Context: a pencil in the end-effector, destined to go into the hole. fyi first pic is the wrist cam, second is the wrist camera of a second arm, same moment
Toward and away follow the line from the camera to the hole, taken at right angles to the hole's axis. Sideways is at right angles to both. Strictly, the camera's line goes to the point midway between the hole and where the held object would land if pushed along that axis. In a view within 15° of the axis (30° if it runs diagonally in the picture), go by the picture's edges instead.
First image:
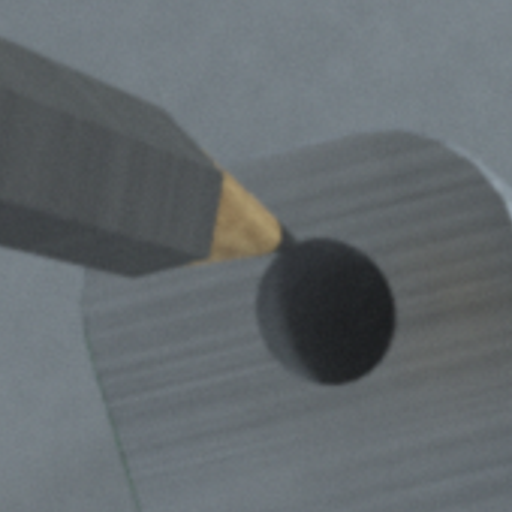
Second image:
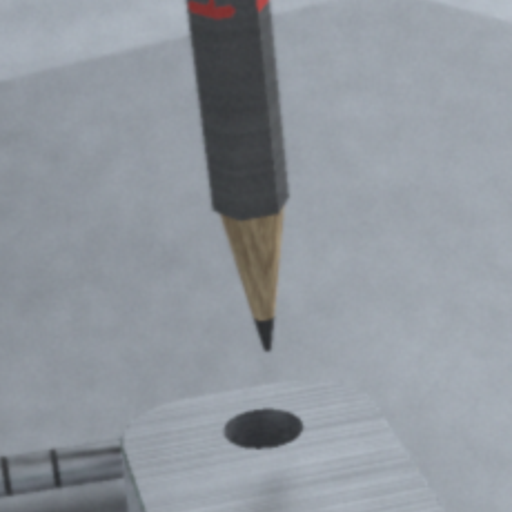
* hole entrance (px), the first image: (326, 312)
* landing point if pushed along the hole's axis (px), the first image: (339, 268)
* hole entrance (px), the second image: (263, 428)
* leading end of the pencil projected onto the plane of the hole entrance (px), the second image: (272, 416)
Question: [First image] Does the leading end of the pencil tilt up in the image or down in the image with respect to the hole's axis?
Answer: up
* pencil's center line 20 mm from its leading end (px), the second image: (250, 193)
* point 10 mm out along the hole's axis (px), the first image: (269, 287)
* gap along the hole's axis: 9.0 mm
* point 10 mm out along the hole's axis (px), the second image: (258, 353)
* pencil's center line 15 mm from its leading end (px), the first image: (180, 205)
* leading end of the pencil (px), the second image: (267, 349)
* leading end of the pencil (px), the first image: (290, 242)
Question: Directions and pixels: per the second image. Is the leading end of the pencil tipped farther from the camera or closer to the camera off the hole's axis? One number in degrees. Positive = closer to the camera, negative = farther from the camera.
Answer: -3
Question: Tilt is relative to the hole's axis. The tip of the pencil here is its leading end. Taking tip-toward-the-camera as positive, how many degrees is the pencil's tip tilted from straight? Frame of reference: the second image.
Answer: -3 degrees
